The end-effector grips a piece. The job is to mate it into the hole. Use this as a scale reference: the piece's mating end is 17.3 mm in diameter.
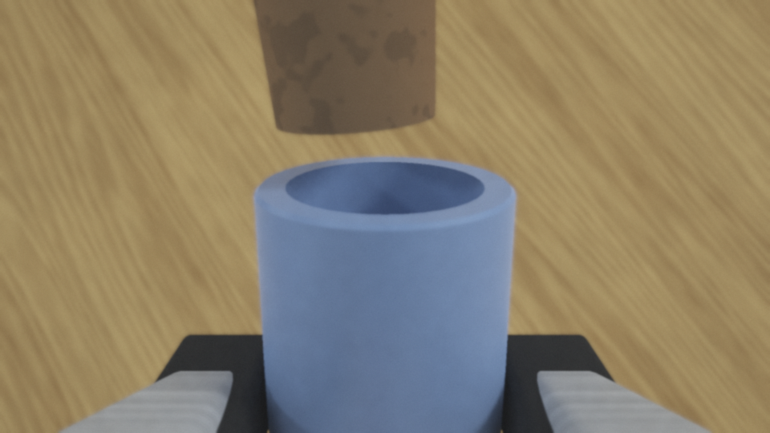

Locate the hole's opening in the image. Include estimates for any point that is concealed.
(385, 184)

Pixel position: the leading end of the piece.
(356, 119)

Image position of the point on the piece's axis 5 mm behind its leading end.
(351, 65)

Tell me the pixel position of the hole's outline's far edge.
(383, 161)

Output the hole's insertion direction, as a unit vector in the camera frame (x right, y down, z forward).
[0.00, 0.95, 0.31]

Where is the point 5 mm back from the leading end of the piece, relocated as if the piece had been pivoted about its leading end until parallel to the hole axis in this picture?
(355, 65)

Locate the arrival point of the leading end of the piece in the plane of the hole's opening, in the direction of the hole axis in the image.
(356, 175)

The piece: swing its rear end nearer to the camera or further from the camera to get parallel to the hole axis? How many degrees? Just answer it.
0°

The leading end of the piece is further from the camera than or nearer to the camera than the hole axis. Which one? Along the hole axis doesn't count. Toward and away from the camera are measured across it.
Further

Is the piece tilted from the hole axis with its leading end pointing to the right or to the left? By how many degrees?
Right, 4°
